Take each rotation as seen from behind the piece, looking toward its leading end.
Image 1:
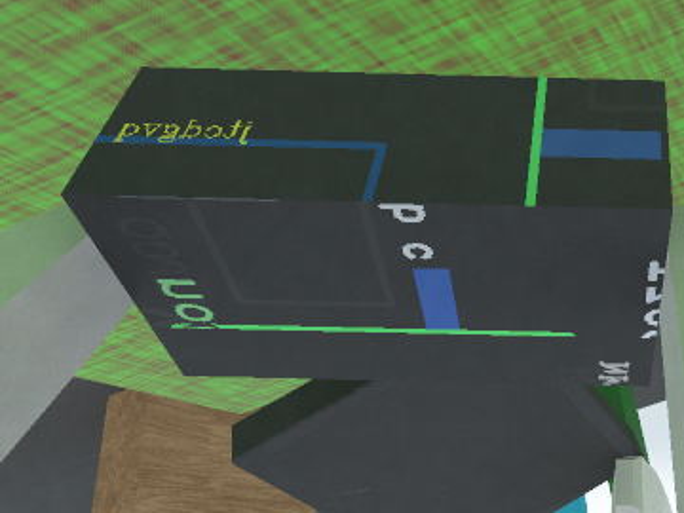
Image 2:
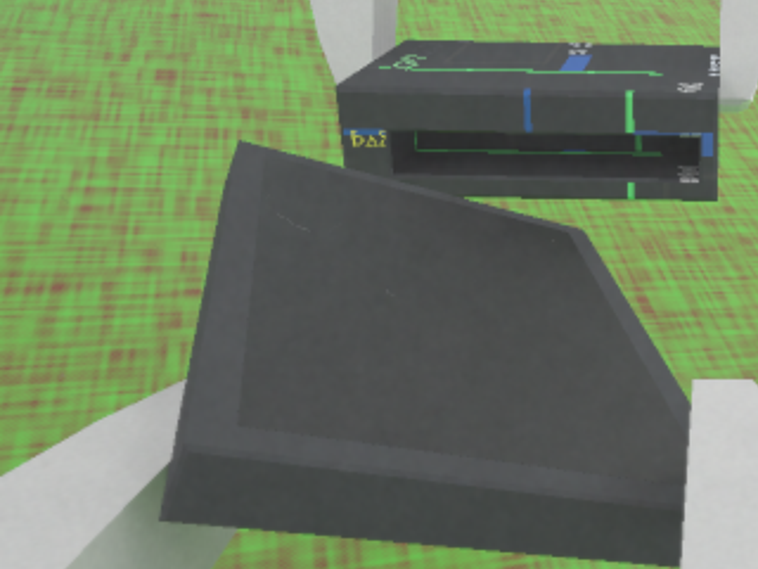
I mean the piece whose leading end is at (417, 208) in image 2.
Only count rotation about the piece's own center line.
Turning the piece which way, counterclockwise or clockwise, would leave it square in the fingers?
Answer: counterclockwise
